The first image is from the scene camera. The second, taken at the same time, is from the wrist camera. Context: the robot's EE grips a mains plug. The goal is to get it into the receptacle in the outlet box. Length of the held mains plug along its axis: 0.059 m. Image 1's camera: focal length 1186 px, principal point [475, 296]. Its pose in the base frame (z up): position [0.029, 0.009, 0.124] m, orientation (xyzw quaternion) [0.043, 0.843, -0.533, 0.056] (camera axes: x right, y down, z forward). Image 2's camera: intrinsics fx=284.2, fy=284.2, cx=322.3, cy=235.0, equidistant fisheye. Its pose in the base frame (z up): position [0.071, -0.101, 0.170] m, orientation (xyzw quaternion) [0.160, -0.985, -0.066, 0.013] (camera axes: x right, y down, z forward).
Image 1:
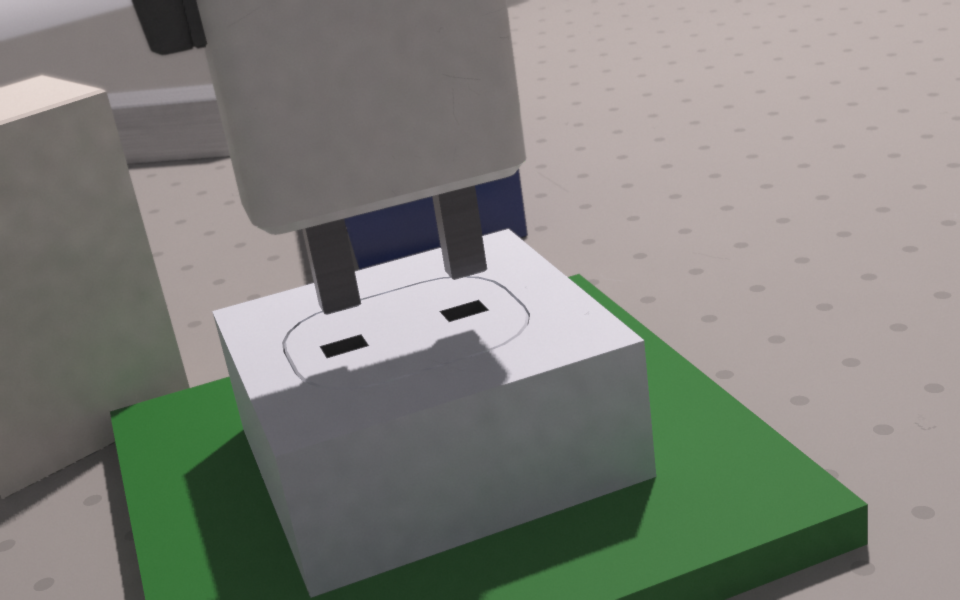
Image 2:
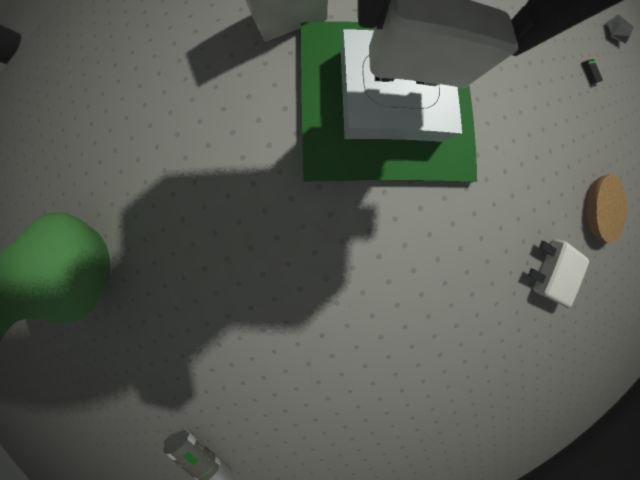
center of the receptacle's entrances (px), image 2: [402, 78]
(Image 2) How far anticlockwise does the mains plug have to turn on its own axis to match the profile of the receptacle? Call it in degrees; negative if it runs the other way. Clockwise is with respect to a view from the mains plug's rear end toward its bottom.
2
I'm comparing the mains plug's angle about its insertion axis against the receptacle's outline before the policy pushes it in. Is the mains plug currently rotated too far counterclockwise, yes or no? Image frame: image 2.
No.
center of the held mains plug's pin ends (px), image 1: [404, 289]
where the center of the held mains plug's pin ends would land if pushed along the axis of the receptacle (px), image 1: [413, 339]
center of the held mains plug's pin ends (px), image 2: [408, 80]
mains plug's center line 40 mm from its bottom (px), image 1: [360, 53]
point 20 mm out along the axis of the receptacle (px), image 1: [385, 221]
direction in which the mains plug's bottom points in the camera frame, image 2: [0.00, -0.13, 0.99]
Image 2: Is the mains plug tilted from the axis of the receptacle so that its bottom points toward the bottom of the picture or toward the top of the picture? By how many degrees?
0°
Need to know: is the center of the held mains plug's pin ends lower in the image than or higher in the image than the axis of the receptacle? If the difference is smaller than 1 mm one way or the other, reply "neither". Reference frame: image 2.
lower
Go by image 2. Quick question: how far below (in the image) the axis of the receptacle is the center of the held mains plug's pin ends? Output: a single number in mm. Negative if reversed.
4.8
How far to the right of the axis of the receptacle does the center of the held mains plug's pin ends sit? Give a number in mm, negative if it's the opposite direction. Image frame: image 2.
0.1
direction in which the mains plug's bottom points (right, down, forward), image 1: [0.14, 0.89, 0.43]
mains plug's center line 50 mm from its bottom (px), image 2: [449, 27]
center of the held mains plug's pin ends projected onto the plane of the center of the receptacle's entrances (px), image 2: [403, 86]
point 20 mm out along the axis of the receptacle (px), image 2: [413, 62]
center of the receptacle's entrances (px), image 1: [404, 328]
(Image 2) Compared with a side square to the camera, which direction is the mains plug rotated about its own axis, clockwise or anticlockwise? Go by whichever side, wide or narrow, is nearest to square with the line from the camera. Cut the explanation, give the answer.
anticlockwise
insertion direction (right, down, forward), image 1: [0.14, 0.89, 0.43]
